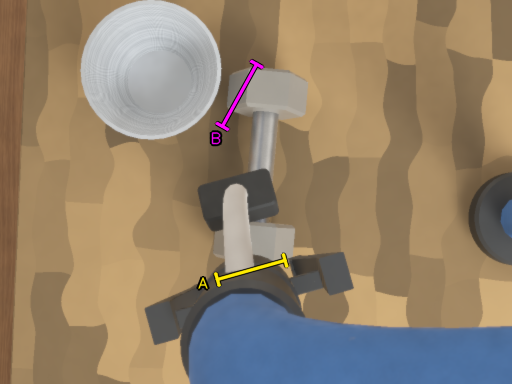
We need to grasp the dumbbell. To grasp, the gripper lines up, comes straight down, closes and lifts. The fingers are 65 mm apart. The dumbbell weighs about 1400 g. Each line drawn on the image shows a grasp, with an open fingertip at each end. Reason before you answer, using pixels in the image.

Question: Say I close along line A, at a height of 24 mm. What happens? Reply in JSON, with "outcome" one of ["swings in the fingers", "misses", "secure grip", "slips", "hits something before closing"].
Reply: Open fingertips: (217, 279) and (285, 260)
Way in: a finger hits the dumbbell at (283, 252).
Answer: {"outcome": "hits something before closing"}
